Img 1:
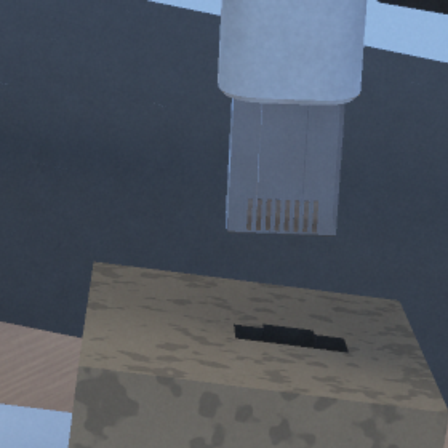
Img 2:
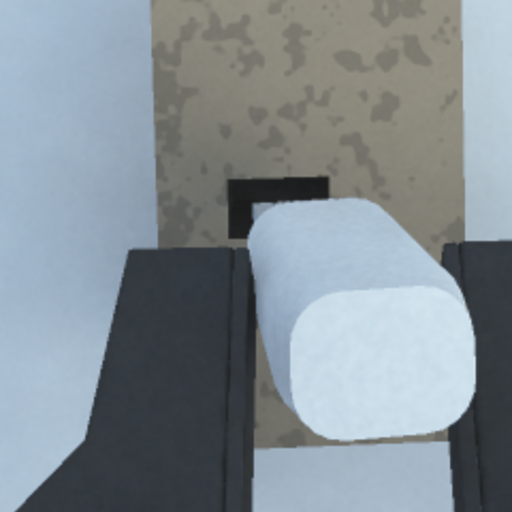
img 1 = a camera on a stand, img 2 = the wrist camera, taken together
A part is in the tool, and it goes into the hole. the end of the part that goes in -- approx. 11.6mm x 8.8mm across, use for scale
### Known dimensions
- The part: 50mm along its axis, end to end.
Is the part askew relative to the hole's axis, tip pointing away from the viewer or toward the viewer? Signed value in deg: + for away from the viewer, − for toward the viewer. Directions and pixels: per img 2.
9

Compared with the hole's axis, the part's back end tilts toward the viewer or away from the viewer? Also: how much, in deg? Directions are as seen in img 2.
9 degrees toward

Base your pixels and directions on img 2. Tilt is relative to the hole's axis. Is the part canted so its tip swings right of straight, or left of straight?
Left

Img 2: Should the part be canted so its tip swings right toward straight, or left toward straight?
Right

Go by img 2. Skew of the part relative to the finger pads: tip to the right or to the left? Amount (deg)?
8 degrees left

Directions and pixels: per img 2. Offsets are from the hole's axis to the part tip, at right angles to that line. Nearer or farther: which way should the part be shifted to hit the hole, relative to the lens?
Farther

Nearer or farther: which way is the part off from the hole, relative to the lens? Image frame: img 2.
Nearer

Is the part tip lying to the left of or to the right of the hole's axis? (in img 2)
Right

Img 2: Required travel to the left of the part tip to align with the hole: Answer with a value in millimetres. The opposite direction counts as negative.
3.0
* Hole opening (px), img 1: (290, 338)
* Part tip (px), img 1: (280, 225)
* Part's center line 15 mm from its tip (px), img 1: (288, 90)
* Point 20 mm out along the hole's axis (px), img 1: (317, 157)
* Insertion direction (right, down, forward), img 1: [-0.12, 0.96, 0.26]
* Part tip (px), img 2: (306, 230)
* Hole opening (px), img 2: (279, 207)
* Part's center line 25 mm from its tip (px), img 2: (336, 281)
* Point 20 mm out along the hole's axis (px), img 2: (279, 269)
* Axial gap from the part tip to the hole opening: 12.4 mm
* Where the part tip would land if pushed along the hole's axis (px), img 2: (303, 195)
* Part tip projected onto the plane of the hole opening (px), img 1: (263, 337)

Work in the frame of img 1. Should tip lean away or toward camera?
toward

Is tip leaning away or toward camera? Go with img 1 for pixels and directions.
away
